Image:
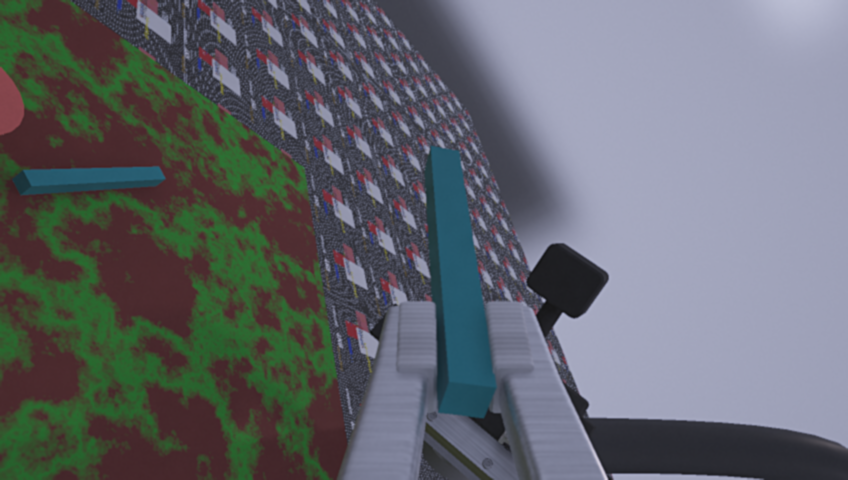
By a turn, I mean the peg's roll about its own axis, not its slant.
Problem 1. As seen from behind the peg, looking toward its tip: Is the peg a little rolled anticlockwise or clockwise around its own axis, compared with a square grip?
clockwise
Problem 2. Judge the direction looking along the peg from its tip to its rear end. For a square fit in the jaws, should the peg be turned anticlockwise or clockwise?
clockwise
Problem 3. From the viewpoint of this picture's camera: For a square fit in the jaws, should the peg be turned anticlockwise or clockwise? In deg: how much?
anticlockwise, 12 deg
